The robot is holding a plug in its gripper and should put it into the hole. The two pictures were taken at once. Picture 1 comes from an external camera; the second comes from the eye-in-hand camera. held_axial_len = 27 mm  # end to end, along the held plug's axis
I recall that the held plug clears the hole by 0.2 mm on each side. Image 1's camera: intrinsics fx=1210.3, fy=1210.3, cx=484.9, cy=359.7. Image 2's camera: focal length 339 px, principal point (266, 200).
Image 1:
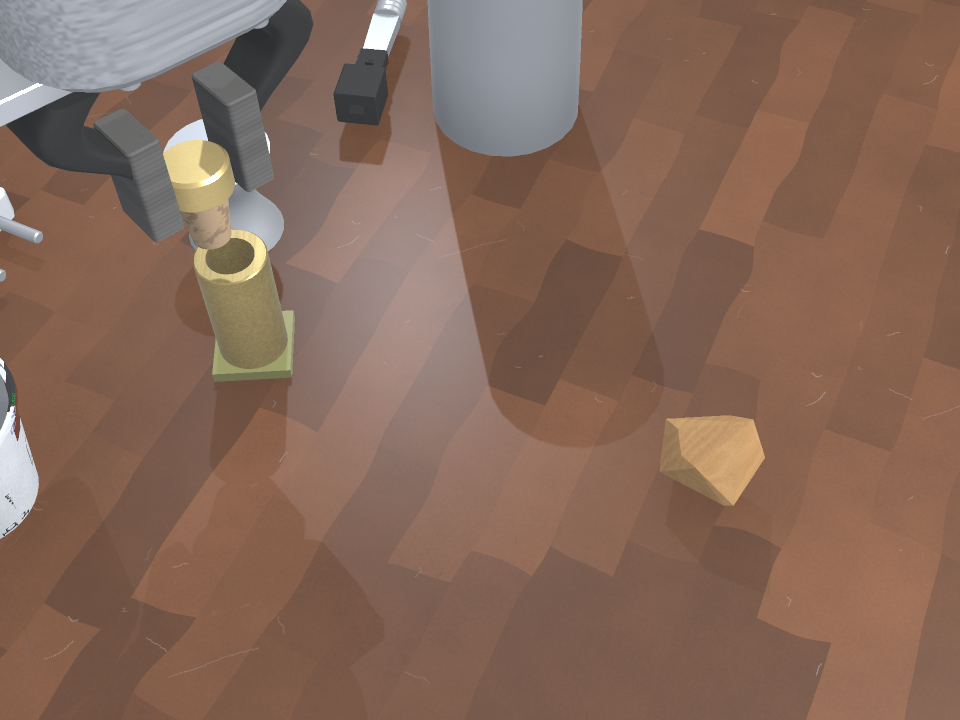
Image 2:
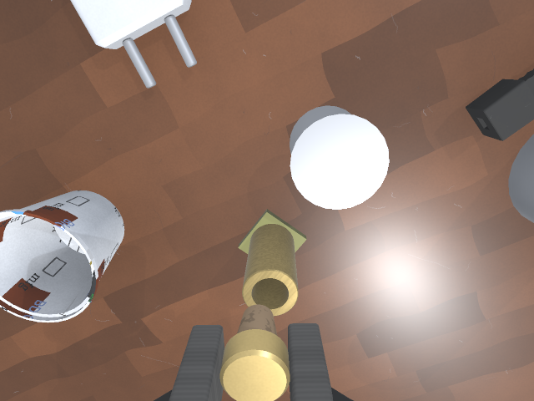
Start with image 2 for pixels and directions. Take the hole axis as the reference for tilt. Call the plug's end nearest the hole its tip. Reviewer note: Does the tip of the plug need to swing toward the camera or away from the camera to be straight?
The tip needs to swing 3° toward the camera.
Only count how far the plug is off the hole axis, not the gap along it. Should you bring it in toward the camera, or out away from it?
In toward the camera
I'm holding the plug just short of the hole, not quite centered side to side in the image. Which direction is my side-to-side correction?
Rightward.
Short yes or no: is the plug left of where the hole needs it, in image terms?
Yes
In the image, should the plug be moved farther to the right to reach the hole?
Yes
